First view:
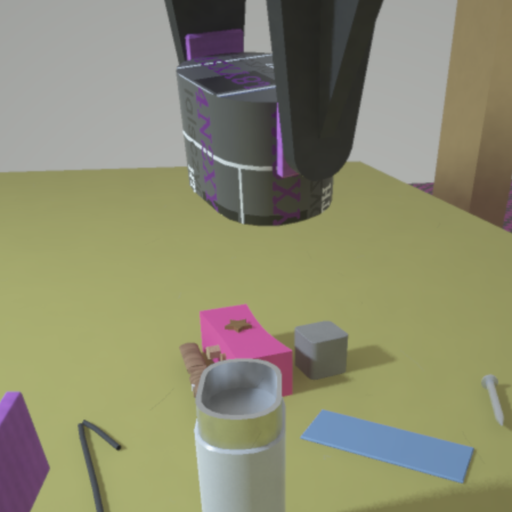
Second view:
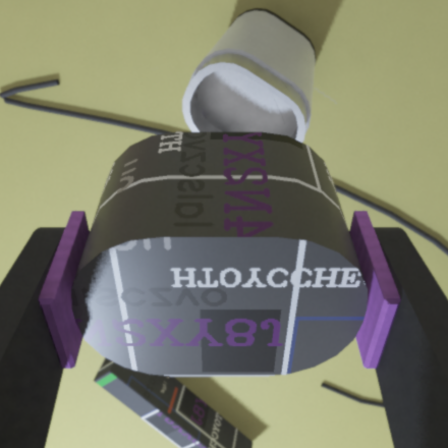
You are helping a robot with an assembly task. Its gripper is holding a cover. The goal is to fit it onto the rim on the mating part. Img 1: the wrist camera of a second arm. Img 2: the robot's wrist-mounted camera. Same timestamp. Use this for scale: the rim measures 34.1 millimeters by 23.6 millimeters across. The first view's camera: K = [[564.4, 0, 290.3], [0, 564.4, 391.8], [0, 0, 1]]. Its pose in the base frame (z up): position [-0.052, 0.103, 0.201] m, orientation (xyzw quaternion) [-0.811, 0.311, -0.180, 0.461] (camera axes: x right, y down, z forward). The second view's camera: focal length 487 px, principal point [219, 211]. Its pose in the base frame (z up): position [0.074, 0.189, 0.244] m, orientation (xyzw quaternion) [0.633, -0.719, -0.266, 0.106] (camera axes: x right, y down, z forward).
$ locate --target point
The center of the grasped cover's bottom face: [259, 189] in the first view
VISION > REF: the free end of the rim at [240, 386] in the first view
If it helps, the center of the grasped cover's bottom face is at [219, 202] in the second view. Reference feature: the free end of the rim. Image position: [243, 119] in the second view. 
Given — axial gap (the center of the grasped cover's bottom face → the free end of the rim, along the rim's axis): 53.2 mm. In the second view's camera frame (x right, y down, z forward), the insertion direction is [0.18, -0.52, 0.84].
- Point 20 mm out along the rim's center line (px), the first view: [237, 320]
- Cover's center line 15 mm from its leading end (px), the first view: [256, 122]
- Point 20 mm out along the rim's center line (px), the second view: [231, 150]
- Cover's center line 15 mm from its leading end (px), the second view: [219, 265]
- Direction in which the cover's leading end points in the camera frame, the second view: [0.00, -0.62, 0.78]
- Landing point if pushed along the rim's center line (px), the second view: [257, 100]
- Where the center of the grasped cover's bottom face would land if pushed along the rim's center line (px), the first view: [263, 386]

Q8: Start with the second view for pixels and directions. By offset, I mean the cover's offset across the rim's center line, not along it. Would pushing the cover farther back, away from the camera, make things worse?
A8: No

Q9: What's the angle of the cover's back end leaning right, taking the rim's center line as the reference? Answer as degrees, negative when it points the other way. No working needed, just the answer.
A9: +12.1

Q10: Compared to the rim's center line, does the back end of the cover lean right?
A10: Yes

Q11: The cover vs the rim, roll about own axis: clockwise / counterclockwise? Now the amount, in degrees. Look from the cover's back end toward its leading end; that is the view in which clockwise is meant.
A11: 30.1° counterclockwise

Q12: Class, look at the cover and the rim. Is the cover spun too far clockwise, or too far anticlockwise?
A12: anticlockwise

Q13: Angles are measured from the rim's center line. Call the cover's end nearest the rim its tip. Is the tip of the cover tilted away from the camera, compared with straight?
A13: No

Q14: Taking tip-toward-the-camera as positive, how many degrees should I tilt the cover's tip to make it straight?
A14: -3.1 degrees

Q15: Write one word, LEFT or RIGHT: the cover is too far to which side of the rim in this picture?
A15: RIGHT

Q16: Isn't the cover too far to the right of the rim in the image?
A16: Yes
